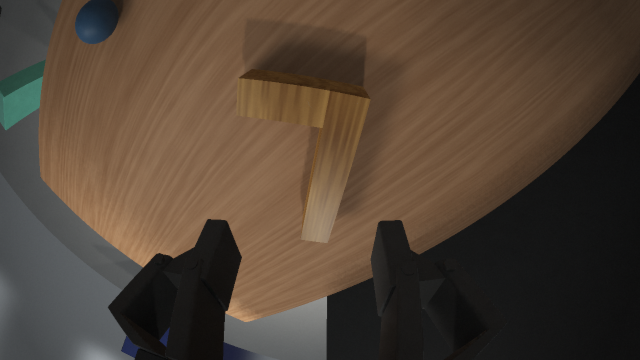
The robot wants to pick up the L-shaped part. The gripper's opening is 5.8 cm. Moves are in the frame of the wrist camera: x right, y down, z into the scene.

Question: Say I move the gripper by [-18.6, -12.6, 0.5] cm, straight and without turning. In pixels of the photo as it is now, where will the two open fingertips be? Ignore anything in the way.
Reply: [61, 62] and [95, 41]

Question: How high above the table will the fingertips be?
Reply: 5.0 cm

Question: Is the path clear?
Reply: Yes.
